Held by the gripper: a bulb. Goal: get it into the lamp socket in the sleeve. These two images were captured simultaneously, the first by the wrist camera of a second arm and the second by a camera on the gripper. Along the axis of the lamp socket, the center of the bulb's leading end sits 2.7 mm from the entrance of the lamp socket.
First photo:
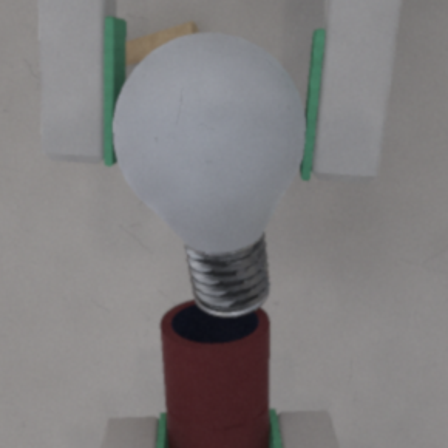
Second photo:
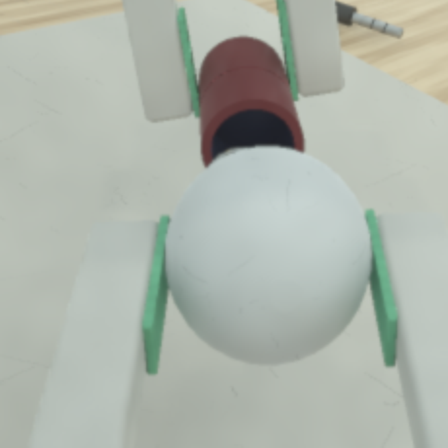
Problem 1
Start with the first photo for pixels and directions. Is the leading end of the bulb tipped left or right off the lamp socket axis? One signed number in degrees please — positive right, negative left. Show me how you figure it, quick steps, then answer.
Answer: Leading end at (232,294)
50 mm back along its center line: (200,68)
If it were straight, that would be at (227,54)
The difference has a component of 26.7 px left
At about 5.56 px/mm, that's 26.7 / 5.56 = 4.8 mm
Its rear end leans asin(4.8 / 50) = 6° that way, so its leading end points right
So: +6
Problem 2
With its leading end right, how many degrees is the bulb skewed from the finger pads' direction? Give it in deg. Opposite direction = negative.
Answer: +9
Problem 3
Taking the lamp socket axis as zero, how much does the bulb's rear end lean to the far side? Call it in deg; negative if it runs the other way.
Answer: -12
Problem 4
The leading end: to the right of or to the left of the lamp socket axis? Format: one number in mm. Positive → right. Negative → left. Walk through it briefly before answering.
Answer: Leading end at (232,294), lamp socket at (215,321)
Gap along the axis ≈ 2.7 mm
Pushed straight in, it lands at (232,305)
Its miss has a component of 17.7 px right
Scale that way ≈ 4.69 px/mm
Offset = 17.7 / 4.69 = 3.8 mm
So: +3.8
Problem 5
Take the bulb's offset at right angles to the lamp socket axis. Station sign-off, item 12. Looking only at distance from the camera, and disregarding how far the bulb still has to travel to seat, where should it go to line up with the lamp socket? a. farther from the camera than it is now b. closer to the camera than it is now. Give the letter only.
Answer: b
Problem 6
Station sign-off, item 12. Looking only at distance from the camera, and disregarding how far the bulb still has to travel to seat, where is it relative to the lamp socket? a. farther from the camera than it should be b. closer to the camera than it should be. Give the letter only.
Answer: a
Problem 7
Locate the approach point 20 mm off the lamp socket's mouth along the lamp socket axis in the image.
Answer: (212,231)
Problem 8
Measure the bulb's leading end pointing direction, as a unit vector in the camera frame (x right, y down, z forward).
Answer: [0.12, 0.82, 0.56]
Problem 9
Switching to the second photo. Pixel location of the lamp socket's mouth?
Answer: (253,147)
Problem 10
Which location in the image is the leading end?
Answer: (240,184)
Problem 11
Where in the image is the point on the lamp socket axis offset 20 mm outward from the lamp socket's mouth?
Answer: (260,195)
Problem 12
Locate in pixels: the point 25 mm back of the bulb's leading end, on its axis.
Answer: (257,225)
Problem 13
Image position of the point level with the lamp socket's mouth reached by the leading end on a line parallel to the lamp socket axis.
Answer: (239,178)
